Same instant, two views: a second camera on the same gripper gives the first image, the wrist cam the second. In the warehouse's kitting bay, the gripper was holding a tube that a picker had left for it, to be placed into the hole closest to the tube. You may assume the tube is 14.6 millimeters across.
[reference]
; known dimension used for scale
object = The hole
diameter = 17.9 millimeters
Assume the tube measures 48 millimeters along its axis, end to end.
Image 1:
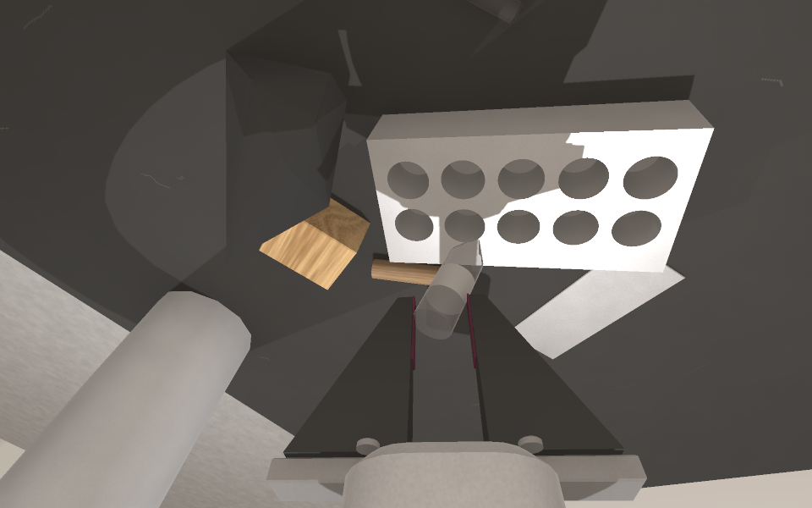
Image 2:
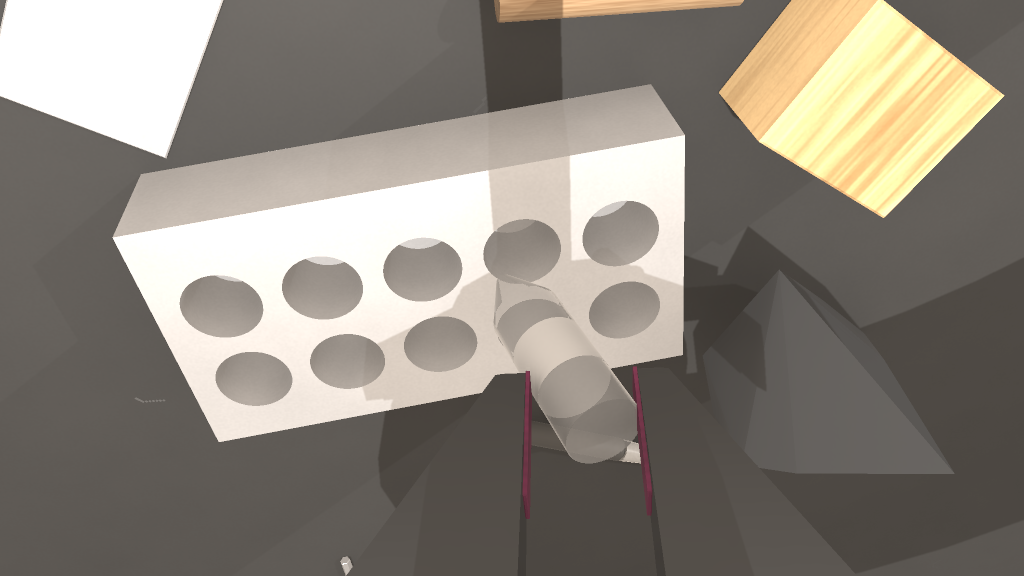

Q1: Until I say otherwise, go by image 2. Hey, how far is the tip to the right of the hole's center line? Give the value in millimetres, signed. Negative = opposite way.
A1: -5.4

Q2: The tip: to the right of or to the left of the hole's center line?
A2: left
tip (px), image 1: (475, 241)
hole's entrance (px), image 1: (464, 226)
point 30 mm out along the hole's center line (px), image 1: (457, 271)
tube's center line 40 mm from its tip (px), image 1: (440, 307)
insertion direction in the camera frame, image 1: [0.20, -0.63, 0.75]
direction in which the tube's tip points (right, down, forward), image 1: [0.42, -0.61, 0.67]
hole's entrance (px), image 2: (522, 252)
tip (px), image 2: (504, 281)
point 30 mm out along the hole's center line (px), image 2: (544, 338)
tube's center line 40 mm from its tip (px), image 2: (583, 400)
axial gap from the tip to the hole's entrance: 9.9 mm
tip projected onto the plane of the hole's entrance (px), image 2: (498, 255)
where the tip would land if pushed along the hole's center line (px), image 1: (477, 227)
